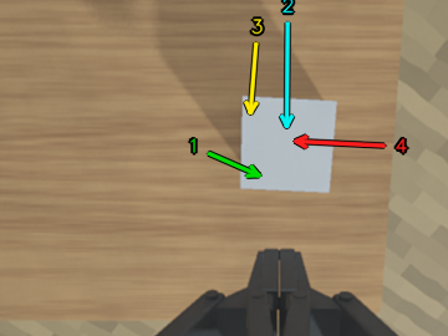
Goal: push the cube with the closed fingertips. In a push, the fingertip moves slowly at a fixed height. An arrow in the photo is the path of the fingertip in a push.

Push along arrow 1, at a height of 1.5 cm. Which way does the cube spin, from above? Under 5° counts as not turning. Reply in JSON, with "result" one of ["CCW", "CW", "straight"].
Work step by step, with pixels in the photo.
The push goes from (209, 153) to (258, 175).
In the photo, it goes mostly right.
The center of mass is at (286, 141).
The push's line passes below the center of mass.
Pushing right, below the center of mass, turns it counterclockwise.
Answer: {"result": "CCW"}
